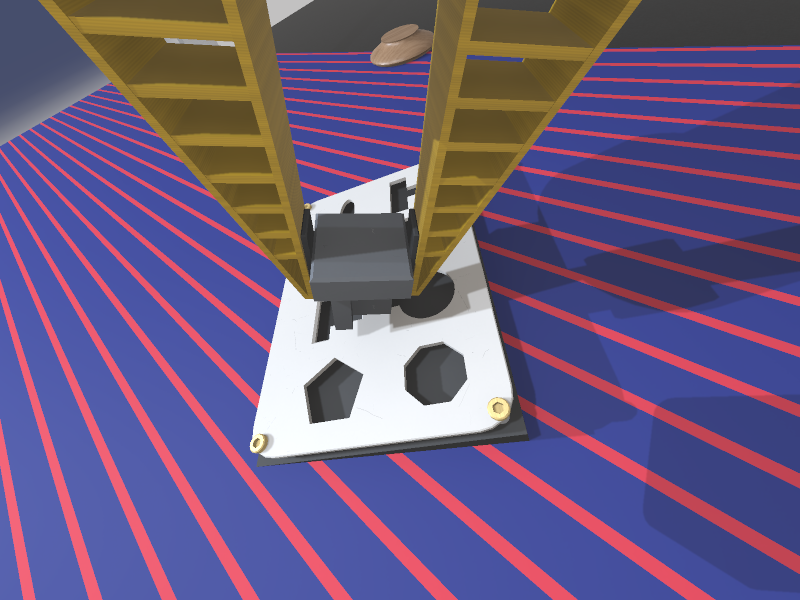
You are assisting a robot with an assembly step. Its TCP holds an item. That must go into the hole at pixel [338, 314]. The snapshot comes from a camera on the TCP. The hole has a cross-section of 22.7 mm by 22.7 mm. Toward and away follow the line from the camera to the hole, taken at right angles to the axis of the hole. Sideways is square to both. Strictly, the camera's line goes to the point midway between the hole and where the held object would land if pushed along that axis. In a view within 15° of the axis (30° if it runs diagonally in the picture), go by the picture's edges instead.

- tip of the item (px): (363, 305)
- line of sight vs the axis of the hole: 45°
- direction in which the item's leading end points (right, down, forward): [-0.07, 0.59, 0.81]
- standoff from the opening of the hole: 6.9 mm
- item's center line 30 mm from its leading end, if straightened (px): (325, 260)
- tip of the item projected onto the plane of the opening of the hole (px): (370, 314)
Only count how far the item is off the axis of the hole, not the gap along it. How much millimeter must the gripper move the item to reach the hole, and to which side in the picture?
10.4 mm to the left
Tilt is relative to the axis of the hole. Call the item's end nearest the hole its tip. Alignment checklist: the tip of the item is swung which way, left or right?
left
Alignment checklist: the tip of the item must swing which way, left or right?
right
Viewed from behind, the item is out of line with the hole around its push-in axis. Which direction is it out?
Counterclockwise
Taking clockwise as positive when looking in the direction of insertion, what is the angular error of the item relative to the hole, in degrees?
-3°
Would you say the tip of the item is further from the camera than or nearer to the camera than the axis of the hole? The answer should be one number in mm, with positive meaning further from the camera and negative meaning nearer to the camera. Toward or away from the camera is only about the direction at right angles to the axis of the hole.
-12.8
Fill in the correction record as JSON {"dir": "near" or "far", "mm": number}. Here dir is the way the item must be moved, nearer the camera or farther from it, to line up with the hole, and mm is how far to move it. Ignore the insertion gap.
{"dir": "far", "mm": 12.8}
